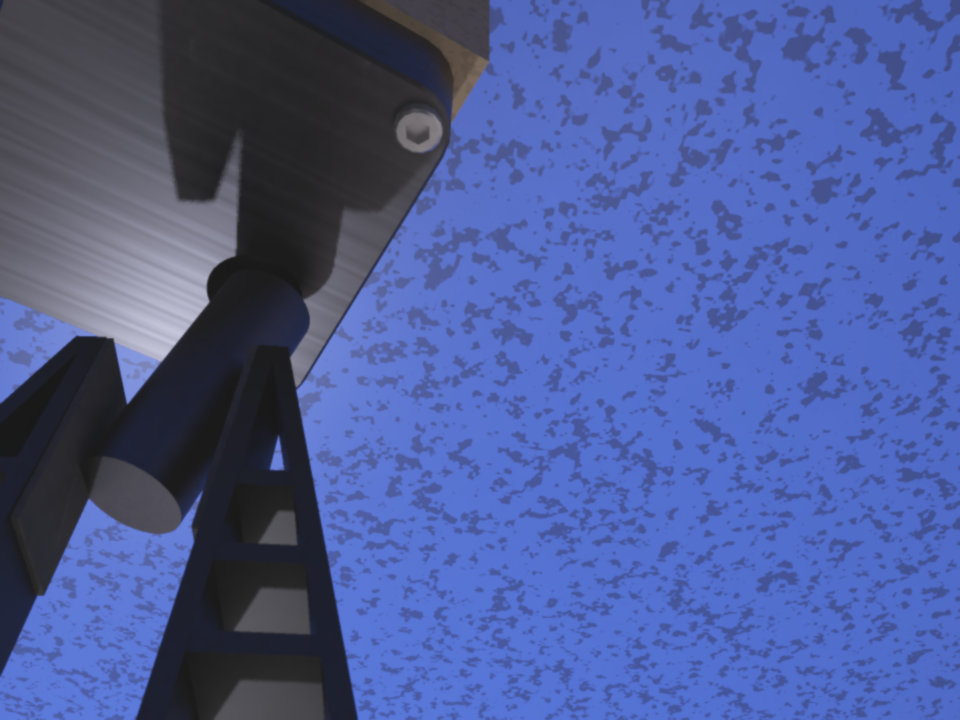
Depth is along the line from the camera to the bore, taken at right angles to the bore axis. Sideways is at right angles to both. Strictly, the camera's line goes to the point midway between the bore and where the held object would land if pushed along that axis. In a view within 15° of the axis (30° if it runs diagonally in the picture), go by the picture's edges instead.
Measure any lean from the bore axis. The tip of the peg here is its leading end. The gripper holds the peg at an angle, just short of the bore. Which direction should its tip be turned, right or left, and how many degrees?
Left, 14 degrees
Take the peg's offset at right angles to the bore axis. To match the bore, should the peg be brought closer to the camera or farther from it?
Farther
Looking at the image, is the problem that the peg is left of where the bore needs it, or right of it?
It's right of it.
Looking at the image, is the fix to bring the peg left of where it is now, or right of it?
The fix is to bring it left.
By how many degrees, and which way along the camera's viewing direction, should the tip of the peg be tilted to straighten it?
9° away from the camera
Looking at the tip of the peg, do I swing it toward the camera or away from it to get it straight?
Away
